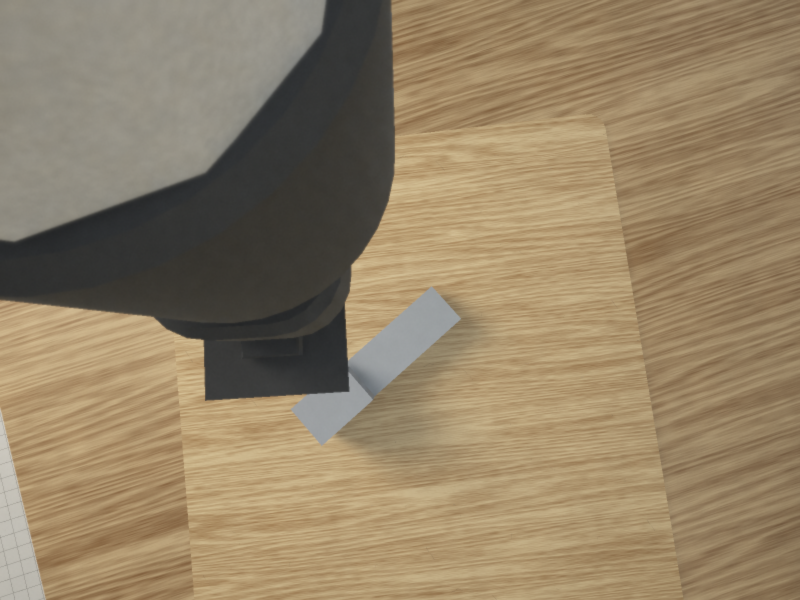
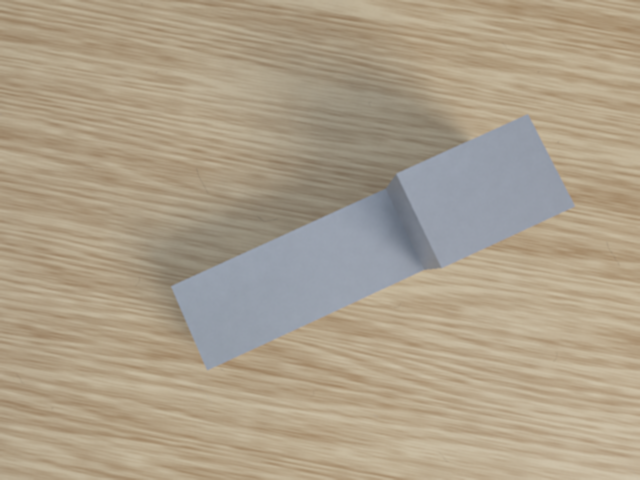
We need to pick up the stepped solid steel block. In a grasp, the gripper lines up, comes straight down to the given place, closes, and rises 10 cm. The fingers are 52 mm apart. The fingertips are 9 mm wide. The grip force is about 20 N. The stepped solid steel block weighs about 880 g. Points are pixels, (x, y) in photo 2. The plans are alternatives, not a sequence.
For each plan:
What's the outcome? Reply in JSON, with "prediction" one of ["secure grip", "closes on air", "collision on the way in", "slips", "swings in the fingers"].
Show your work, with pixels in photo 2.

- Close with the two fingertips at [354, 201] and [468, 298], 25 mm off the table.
Way in: clear.
The fingers overlap it by 17 mm from their tips.
They meet a corner or a slope.
That's too steep for friction to hold.
Answer: {"prediction": "slips"}

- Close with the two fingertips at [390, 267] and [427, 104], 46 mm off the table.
Way in: clear.
Between the pads: nothing. They close 4 mm short of it.
Answer: {"prediction": "closes on air"}
